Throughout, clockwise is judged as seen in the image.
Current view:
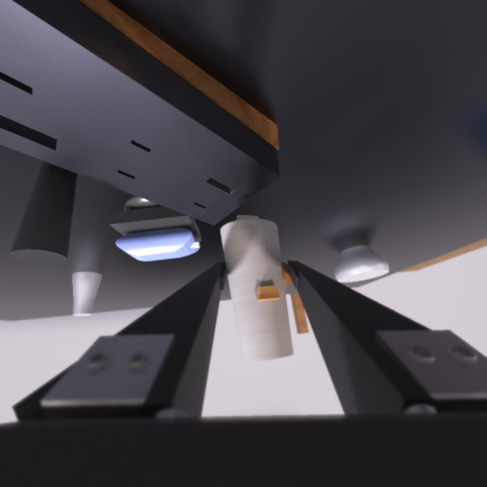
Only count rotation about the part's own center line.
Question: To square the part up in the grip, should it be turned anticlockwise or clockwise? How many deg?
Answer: Anticlockwise, 18°
